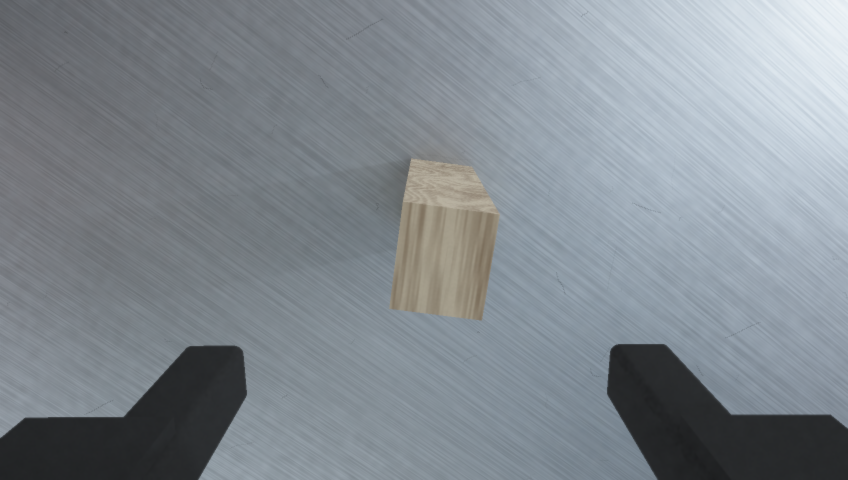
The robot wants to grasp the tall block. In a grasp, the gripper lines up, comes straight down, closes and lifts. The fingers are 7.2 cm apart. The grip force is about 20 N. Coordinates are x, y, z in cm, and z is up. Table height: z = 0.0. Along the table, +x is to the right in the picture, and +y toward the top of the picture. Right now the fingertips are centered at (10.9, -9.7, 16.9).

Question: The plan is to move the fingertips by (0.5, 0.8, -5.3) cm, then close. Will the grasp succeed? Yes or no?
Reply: No
